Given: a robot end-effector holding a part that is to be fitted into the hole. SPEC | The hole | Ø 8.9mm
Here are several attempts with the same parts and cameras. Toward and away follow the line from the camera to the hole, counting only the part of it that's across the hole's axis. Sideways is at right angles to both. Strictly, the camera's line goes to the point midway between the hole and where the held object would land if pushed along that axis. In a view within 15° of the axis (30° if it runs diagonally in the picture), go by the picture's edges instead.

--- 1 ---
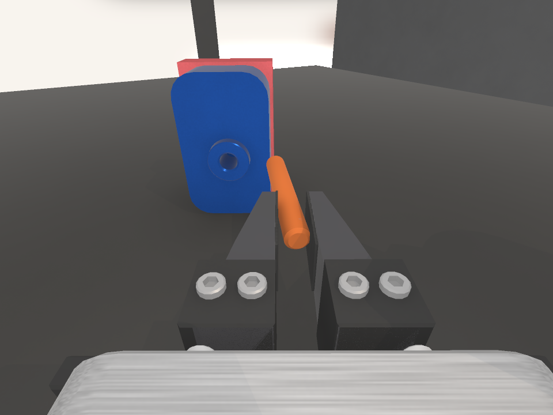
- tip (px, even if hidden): [275, 163]
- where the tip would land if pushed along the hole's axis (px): [275, 156]

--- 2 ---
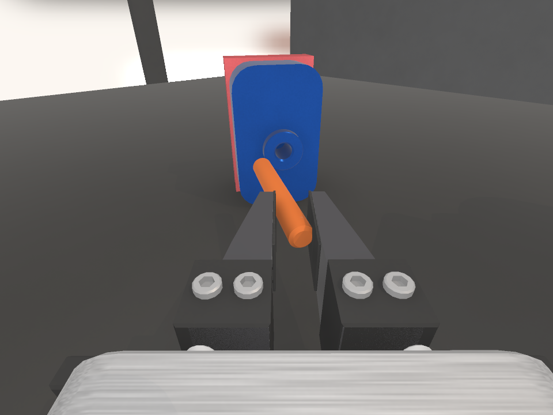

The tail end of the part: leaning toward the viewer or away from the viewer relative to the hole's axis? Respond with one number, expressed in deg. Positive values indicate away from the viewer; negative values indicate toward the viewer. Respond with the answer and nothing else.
2
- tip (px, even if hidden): [261, 165]
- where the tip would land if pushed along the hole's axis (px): [257, 154]

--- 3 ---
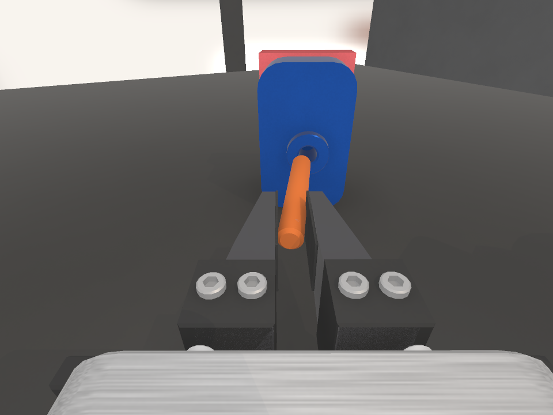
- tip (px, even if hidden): [301, 162]
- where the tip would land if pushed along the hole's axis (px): [301, 156]

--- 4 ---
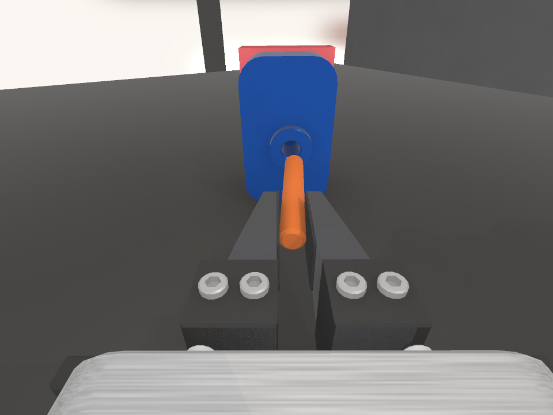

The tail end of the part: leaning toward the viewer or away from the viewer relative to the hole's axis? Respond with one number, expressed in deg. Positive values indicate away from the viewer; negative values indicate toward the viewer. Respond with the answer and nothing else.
0
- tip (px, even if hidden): [294, 162]
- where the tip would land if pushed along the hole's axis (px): [293, 155]

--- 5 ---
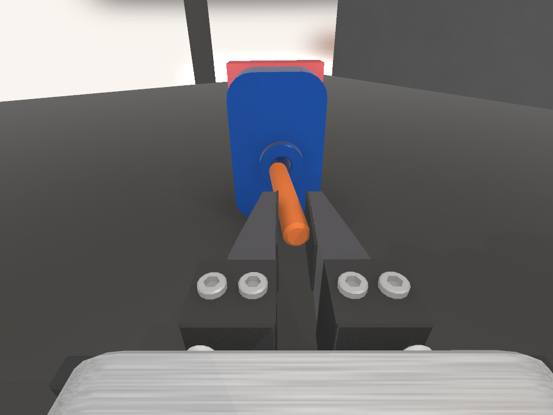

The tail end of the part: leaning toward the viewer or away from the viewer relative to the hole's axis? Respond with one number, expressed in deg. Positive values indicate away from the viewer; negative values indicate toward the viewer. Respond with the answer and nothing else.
-3
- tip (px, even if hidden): [277, 170]
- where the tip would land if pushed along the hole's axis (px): [277, 168]
